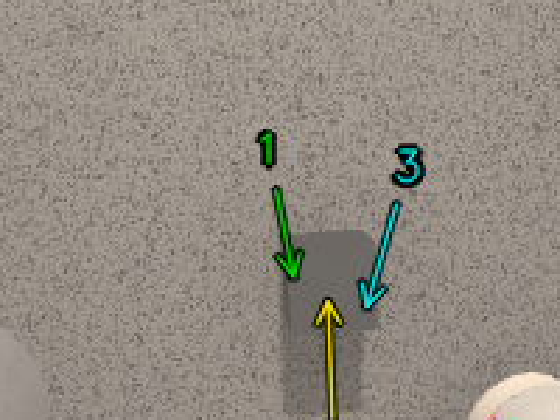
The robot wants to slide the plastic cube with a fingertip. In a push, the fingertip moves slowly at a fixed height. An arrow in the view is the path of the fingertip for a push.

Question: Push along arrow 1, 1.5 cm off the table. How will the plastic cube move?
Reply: It slides, and turns counterclockwise by about 20° (seen from above).
